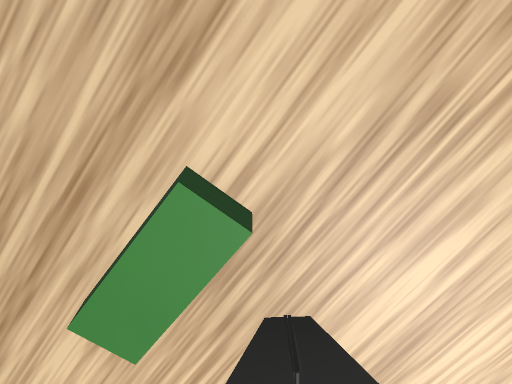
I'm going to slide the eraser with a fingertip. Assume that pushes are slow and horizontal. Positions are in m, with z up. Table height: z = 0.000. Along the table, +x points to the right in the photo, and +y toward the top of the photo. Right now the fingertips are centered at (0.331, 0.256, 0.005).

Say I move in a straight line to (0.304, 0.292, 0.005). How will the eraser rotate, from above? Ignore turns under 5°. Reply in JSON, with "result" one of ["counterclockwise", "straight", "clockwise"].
{"result": "counterclockwise"}

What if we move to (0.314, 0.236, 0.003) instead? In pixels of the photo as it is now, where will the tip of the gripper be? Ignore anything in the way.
(237, 373)
